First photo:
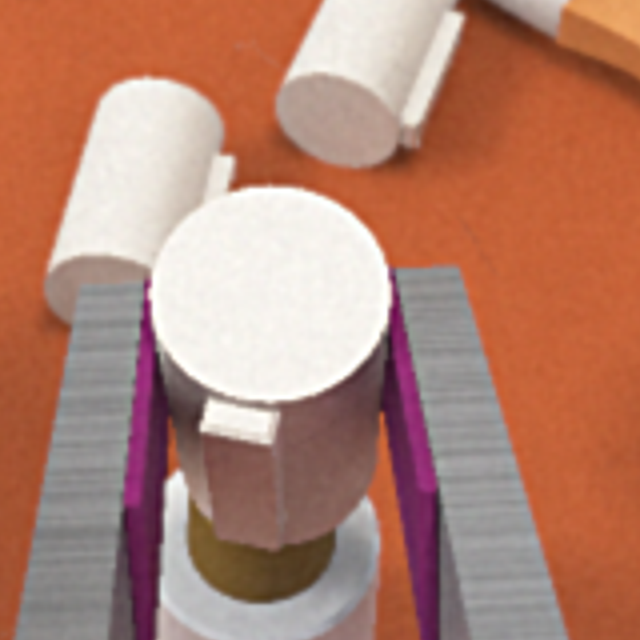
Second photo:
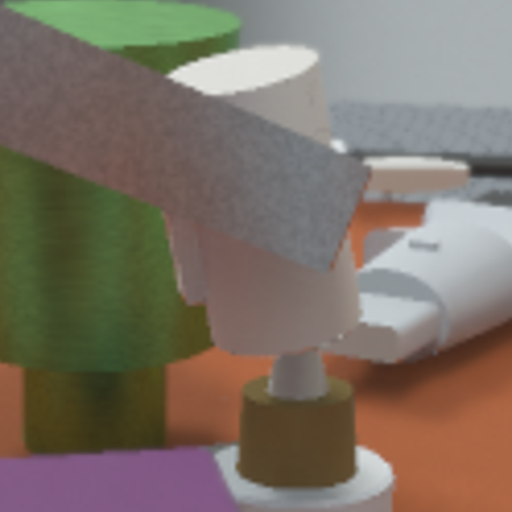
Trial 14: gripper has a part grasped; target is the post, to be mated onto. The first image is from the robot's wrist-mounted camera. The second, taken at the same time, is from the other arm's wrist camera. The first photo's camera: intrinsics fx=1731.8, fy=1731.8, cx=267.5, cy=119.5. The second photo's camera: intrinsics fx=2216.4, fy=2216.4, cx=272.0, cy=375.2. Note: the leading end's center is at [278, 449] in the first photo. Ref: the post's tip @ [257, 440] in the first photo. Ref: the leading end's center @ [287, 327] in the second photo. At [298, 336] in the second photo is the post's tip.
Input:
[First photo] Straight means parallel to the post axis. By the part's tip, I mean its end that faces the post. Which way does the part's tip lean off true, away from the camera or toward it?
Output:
Away
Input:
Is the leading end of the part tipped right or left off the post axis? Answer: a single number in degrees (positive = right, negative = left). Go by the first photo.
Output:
0.8
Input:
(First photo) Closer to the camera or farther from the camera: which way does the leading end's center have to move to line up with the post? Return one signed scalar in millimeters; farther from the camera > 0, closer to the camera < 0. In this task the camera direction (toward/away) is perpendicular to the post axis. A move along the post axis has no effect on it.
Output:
2.2
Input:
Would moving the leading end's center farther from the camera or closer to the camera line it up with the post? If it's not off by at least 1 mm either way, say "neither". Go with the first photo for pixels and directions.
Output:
farther
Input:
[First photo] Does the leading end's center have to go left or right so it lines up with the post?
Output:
left
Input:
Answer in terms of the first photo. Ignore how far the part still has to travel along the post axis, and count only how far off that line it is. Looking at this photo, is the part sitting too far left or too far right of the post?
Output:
It's sitting too far right.
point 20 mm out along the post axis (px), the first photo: [252, 293]
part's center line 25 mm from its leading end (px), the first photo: [271, 316]
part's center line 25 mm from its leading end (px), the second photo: [246, 108]
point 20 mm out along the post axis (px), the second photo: [300, 158]
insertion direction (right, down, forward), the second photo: [-0.01, 0.95, 0.31]
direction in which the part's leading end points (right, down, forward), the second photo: [0.18, 0.91, 0.38]
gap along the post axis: 1.8 mm
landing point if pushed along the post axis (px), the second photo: [287, 342]
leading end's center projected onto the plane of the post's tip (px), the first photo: [278, 461]
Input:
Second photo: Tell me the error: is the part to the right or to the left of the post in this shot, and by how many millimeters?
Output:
To the left, 1.2 millimeters
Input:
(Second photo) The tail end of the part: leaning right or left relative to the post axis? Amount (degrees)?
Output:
left, 10.6°
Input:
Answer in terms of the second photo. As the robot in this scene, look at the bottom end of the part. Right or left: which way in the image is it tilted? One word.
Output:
right
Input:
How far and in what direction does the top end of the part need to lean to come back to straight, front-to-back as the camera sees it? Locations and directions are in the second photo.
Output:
4.5° away from the camera
